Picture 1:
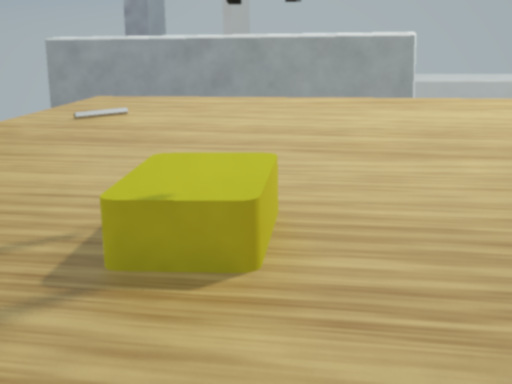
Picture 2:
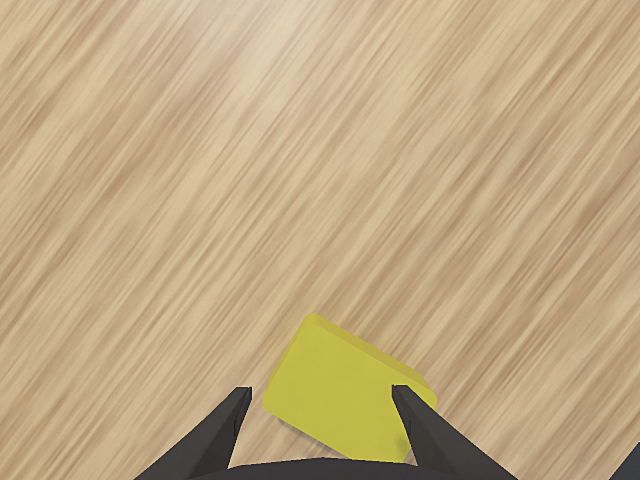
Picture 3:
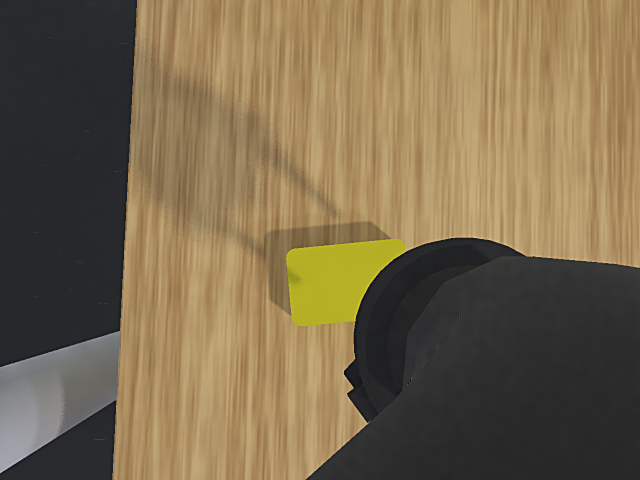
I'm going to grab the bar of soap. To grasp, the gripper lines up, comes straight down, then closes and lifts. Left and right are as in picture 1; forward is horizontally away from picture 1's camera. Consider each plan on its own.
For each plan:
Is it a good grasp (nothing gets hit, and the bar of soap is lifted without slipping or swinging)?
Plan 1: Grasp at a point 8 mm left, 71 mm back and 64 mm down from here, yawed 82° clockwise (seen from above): No
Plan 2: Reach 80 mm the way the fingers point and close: No
